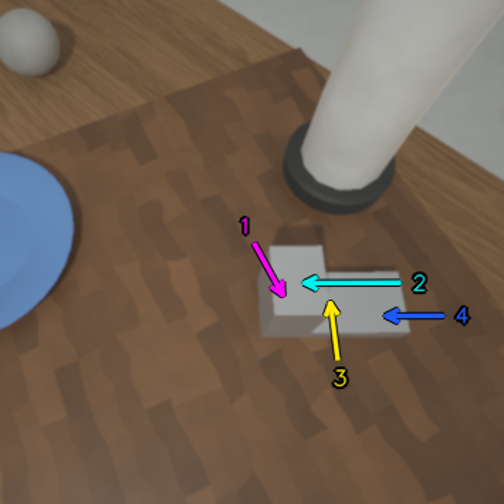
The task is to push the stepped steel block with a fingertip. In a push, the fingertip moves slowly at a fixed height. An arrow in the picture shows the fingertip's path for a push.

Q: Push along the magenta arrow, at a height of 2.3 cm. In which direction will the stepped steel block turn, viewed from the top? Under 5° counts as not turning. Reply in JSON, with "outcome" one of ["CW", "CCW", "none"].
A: {"outcome": "CCW"}
